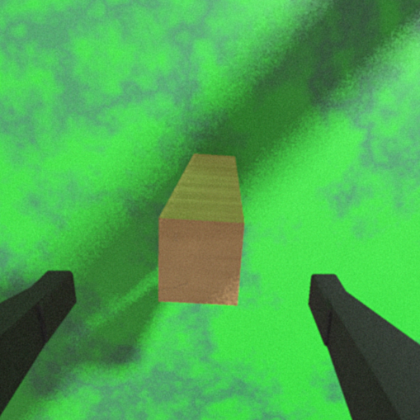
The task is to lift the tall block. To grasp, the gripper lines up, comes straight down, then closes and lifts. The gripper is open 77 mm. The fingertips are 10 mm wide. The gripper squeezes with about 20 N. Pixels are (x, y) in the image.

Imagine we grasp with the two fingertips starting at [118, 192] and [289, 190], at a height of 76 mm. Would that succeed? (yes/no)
yes
